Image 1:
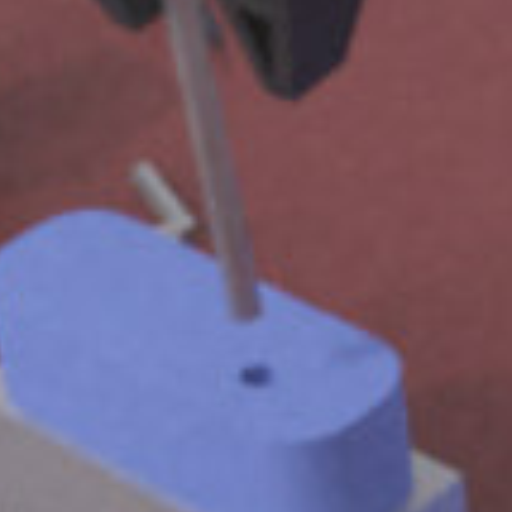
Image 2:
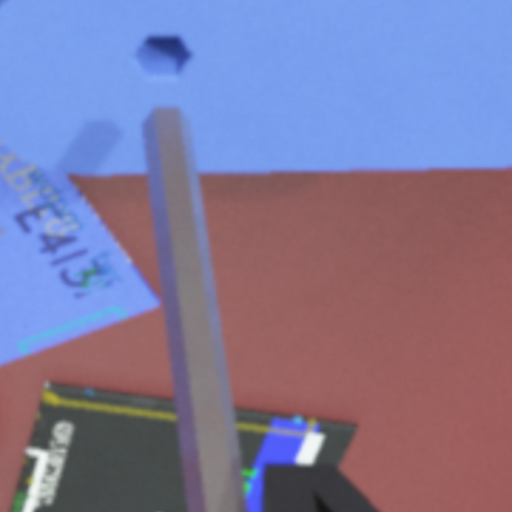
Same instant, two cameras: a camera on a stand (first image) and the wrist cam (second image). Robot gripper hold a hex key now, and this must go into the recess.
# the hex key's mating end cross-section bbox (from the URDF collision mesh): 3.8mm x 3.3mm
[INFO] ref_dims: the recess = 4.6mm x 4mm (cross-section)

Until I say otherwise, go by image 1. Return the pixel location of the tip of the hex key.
[247, 316]
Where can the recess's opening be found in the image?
[260, 373]
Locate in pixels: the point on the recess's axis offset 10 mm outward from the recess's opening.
[249, 302]
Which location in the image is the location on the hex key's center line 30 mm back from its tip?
[198, 85]
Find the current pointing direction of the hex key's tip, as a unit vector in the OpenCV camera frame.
[0.11, 0.85, 0.52]
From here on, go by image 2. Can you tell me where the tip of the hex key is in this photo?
[165, 121]
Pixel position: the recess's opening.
[162, 58]
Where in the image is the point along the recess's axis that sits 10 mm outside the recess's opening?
[166, 140]
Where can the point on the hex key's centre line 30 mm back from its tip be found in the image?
[205, 414]
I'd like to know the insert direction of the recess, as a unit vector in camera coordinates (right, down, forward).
[-0.01, -0.71, 0.71]
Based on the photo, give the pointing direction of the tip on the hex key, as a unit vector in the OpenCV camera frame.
[-0.07, -0.70, 0.71]
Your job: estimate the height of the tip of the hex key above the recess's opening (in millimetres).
8.5 mm
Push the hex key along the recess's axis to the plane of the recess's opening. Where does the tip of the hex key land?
[162, 52]
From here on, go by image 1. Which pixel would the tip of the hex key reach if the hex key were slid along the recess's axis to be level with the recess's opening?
[256, 376]
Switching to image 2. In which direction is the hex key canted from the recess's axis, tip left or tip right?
left
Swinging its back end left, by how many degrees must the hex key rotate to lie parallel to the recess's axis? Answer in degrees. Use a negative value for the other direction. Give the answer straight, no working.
3
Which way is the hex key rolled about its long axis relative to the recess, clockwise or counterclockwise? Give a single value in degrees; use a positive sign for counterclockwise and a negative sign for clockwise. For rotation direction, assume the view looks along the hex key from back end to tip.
-1
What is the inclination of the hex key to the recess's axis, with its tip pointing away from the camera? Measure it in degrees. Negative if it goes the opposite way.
0
